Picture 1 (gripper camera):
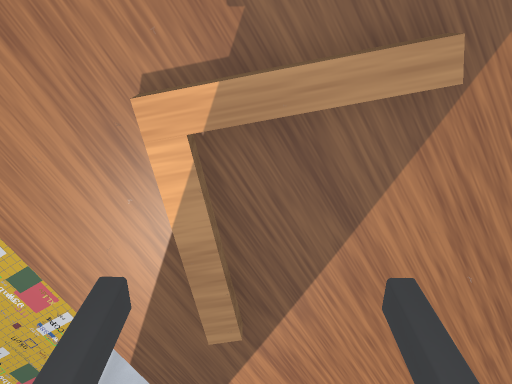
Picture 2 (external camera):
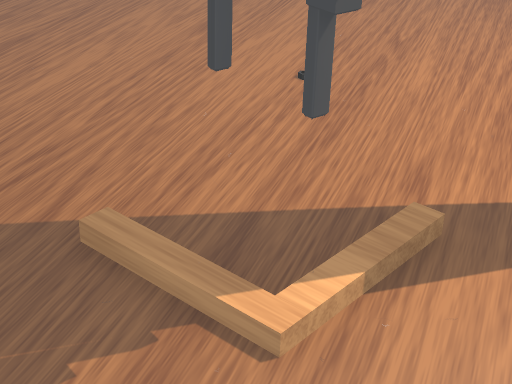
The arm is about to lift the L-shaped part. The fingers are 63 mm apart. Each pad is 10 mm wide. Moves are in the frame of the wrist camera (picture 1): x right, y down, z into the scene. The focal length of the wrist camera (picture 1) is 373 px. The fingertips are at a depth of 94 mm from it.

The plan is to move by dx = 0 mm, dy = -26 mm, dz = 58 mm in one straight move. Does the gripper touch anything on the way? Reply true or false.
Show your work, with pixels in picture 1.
Path of the gripper's tip: (256, 290) to (256, 189)
Height above the table: 104 mm to 40 mm
Nothing is in the way.
Answer: false

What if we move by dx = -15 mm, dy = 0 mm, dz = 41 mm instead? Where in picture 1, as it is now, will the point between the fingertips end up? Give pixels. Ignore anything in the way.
(215, 260)

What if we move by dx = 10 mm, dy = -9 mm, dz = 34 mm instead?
(286, 236)
